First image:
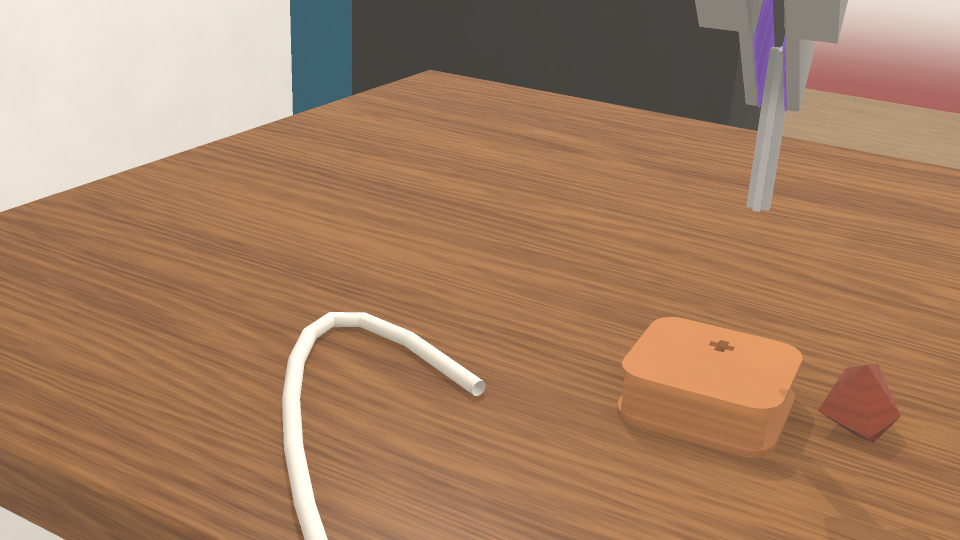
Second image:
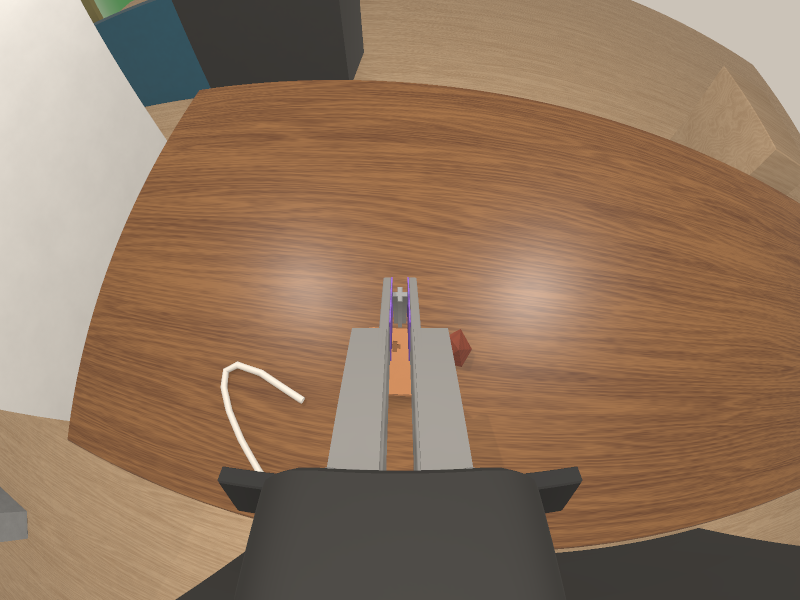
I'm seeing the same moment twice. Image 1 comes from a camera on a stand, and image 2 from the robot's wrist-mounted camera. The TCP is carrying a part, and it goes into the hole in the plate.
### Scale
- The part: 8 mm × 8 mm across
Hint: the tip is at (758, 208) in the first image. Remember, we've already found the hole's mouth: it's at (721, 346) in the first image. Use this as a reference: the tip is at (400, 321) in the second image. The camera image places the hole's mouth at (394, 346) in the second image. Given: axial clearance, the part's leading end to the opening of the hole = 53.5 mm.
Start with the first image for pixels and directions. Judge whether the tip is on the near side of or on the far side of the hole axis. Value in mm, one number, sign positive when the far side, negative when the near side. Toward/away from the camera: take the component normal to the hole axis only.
+4.4
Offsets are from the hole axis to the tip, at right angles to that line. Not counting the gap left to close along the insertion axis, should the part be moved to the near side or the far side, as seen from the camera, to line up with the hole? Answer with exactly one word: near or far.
near
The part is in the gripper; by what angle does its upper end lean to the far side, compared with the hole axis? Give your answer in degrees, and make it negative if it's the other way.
-2
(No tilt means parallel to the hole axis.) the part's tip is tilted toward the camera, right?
no
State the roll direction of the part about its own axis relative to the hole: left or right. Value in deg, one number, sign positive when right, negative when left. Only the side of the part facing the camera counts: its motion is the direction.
+3
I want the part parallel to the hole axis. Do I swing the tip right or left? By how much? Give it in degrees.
0°
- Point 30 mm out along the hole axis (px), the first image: (733, 271)
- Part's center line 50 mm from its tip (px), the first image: (780, 68)
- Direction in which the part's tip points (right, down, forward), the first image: [-0.03, 0.90, 0.43]
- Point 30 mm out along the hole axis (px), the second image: (394, 337)
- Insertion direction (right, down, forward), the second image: [0.00, 0.34, 0.94]
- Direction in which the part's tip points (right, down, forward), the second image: [0.00, 0.31, 0.95]
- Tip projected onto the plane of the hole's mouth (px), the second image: (400, 340)
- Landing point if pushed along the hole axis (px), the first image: (736, 343)
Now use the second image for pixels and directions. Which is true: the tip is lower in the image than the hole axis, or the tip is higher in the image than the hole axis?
Higher
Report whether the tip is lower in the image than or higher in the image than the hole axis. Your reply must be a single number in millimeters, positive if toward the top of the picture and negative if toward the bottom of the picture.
+5.0
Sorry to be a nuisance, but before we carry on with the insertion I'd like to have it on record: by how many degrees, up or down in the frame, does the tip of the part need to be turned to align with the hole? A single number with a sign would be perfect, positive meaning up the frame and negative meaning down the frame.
-2°
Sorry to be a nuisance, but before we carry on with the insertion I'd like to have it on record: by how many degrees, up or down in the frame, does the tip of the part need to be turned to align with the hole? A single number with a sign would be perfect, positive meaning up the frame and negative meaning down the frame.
-2°
